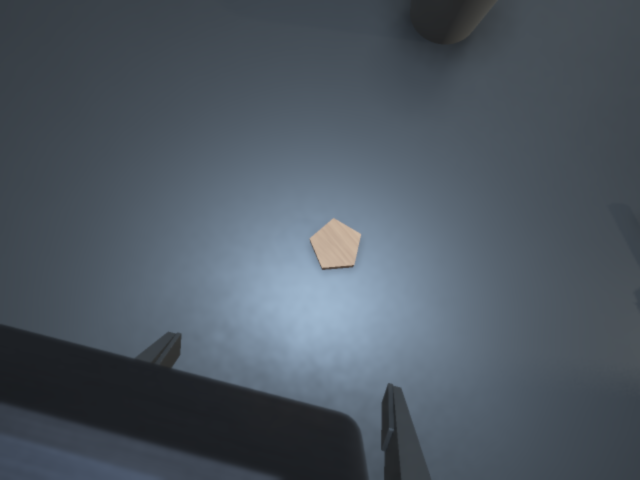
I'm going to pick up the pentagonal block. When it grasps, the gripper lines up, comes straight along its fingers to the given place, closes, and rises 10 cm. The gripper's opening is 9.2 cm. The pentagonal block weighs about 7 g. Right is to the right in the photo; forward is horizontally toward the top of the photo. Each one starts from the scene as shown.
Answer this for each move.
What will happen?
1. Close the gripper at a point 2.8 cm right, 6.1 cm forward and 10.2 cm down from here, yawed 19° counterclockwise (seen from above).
It's held firmly, and lifts cleanly.
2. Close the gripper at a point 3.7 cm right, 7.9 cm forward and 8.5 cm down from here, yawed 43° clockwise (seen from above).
The fingers miss it, and close on air.
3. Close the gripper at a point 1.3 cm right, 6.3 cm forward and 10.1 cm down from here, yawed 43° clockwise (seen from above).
It slips out as the fingers close.
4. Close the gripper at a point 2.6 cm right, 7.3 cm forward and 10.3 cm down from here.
It's held firmly, and lifts cleanly.
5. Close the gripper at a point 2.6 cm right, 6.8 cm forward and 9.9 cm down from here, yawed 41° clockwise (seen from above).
It slips out of the fingers as they lift.
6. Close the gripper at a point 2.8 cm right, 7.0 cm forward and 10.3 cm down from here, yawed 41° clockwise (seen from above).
It's held firmly, and lifts cleanly.
